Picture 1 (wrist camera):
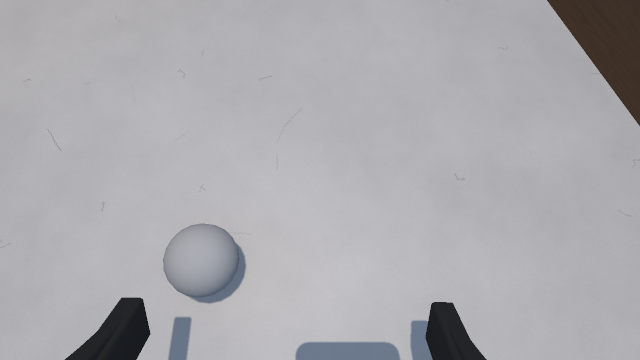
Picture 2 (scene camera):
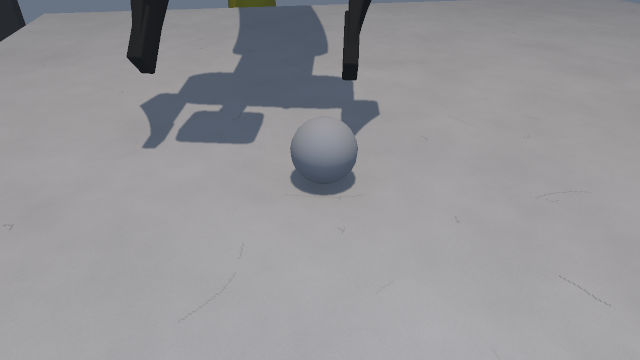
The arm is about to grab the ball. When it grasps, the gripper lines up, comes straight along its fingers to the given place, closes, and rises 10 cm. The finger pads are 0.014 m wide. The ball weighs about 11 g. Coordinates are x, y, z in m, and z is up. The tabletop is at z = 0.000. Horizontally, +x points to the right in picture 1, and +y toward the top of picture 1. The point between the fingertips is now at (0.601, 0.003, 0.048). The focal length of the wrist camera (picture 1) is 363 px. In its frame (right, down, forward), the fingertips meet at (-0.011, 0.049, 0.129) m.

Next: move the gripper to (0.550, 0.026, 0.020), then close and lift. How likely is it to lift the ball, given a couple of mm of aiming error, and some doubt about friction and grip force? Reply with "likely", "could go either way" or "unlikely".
could go either way
